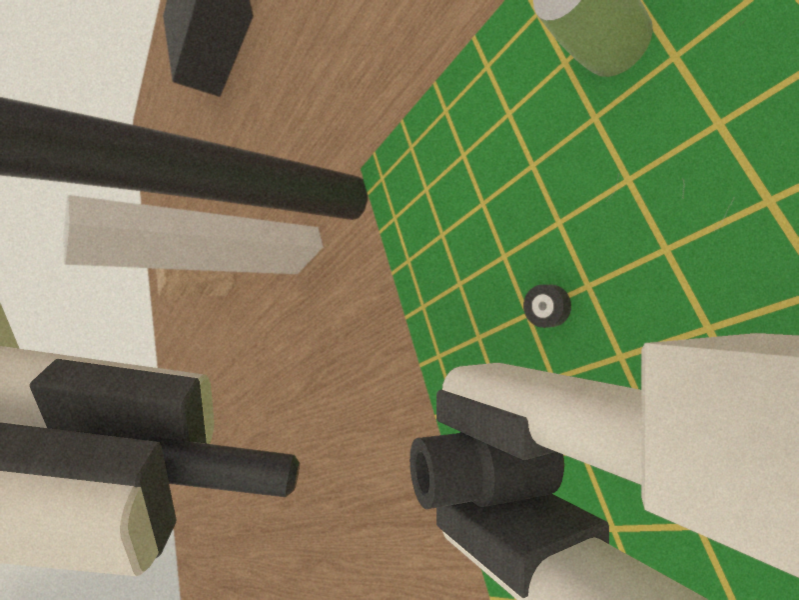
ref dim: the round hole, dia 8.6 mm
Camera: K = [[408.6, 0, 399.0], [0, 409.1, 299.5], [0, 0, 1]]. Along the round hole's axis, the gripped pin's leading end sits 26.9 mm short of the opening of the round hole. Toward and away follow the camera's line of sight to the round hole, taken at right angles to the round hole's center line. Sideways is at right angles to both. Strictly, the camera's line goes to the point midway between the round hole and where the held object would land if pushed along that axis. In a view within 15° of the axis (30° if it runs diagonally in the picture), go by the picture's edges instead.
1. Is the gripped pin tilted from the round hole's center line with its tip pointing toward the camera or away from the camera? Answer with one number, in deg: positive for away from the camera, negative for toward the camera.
-9.0
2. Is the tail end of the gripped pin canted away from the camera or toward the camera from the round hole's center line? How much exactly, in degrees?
away, 9.0°
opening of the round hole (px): (421,472)
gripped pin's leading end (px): (297,476)
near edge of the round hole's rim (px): (428,471)
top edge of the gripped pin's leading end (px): (299,462)
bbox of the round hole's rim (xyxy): [414, 452, 428, 493]
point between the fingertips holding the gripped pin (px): (180,465)
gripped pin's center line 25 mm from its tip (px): (169,461)
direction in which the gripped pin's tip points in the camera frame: [0.98, 0.16, 0.09]
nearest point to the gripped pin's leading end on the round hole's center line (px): (297,491)
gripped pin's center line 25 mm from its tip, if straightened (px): (156,495)
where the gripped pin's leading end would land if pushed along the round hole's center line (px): (420,459)
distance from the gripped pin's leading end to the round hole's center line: 0.28 cm
